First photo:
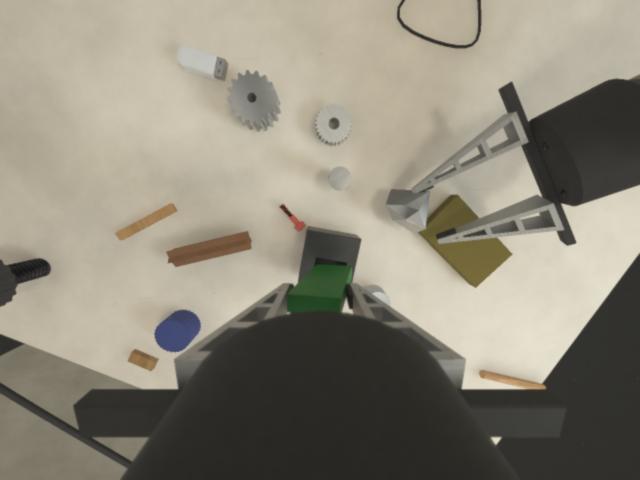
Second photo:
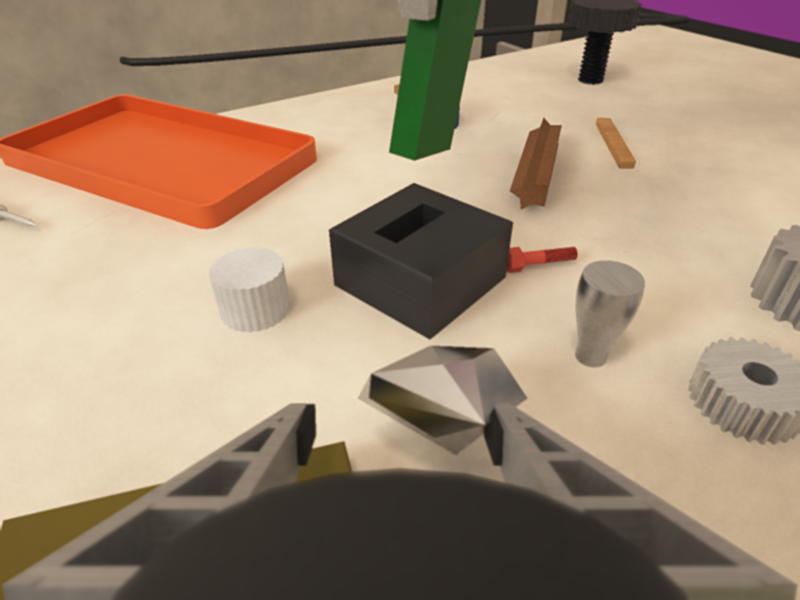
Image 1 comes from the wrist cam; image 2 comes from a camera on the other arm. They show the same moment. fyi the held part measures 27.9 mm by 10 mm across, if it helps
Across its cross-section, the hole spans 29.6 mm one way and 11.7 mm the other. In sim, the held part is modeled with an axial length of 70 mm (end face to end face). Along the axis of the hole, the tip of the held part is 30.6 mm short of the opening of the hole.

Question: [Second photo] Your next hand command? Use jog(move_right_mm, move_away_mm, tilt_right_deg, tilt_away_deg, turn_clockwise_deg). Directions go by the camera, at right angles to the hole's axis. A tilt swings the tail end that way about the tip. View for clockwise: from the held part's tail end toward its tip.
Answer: jog(-3.5, 3.0, -9, -10, 10)
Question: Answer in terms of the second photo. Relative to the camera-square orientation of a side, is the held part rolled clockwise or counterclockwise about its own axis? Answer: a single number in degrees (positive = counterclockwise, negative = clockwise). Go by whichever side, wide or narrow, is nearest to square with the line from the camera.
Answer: -25
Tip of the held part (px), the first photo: [334, 271]
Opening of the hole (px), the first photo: [330, 265]
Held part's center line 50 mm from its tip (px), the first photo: [321, 292]
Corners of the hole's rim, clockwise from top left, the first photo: [315, 257], [347, 262], [344, 274], [313, 269]
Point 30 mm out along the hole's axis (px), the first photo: [332, 276]
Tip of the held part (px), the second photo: [421, 151]
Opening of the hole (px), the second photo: [410, 222]
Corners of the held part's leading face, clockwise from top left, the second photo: [388, 152], [426, 142], [450, 149], [414, 161]
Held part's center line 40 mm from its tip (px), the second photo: [443, 25]
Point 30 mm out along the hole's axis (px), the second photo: [410, 149]
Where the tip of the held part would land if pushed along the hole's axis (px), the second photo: [419, 226]
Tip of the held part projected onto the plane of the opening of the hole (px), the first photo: [331, 261]
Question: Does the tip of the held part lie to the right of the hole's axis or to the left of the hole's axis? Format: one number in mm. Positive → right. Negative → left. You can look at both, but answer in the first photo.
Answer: 2
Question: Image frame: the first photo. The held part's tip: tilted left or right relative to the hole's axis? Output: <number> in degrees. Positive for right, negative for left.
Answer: 12
